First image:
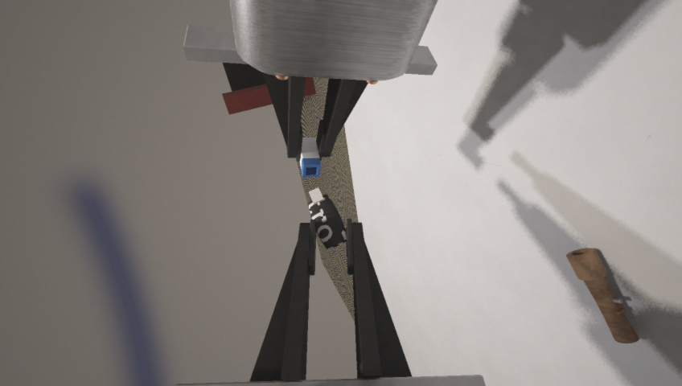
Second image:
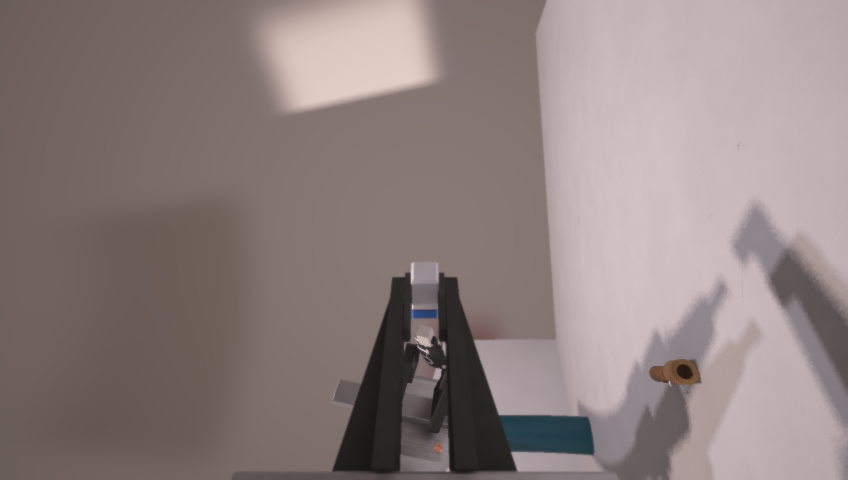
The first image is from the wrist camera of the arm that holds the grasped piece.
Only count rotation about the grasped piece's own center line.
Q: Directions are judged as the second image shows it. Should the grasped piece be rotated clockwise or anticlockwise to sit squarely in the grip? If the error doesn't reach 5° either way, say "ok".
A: Anticlockwise
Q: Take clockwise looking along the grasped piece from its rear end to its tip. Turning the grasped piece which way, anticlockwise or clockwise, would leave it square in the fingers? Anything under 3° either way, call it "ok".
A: Clockwise
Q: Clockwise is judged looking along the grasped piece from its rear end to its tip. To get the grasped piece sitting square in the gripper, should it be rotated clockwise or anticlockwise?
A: Clockwise
